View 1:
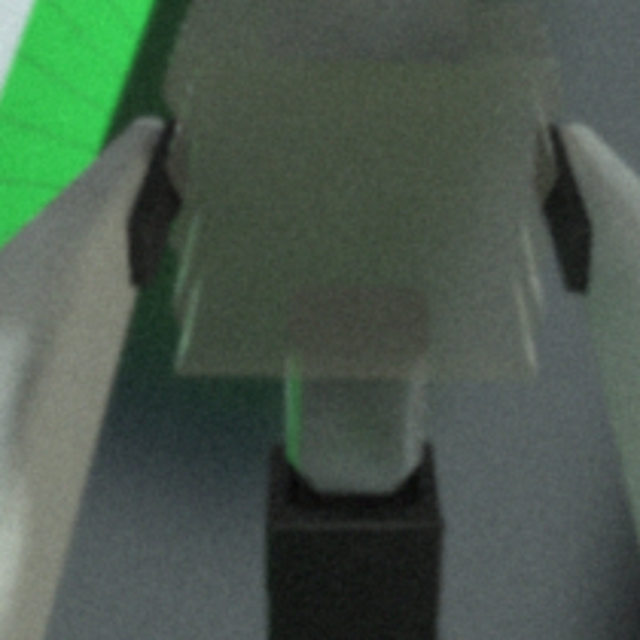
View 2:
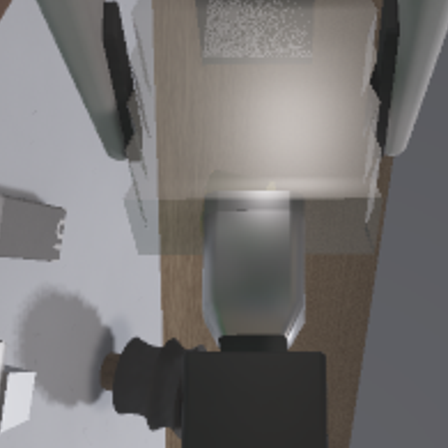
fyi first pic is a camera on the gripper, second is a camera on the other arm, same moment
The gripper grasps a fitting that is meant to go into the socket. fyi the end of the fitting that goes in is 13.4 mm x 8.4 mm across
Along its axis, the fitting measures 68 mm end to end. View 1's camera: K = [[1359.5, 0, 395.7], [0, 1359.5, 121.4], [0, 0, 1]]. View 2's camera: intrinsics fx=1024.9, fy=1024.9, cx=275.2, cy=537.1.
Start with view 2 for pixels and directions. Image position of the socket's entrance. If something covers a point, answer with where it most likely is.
x=254, y=371

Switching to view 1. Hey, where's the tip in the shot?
x=353, y=473

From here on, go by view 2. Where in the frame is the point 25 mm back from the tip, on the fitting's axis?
x=254, y=176

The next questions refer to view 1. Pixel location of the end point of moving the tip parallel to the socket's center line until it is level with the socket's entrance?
x=353, y=495

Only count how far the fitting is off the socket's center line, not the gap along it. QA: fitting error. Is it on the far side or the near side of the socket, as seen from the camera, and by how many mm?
Near side, 2 mm

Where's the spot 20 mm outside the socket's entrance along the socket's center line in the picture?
x=356, y=321

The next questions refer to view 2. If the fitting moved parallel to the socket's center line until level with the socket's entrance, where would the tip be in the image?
x=253, y=364

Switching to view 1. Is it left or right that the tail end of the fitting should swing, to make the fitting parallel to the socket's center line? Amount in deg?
0 deg

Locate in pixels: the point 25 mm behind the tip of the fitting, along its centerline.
x=359, y=264

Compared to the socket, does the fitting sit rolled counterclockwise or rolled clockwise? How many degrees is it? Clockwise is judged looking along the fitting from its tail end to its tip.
2 deg clockwise

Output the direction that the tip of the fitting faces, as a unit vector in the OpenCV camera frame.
[-0.03, 0.90, 0.44]

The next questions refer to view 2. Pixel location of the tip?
x=253, y=344

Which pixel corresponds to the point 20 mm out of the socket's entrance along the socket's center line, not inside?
x=254, y=236

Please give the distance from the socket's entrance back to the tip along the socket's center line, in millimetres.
3

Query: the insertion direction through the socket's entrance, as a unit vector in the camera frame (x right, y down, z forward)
[0.01, 0.97, -0.25]

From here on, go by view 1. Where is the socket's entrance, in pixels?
x=354, y=481

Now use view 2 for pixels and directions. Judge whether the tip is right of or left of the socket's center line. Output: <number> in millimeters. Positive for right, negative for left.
0
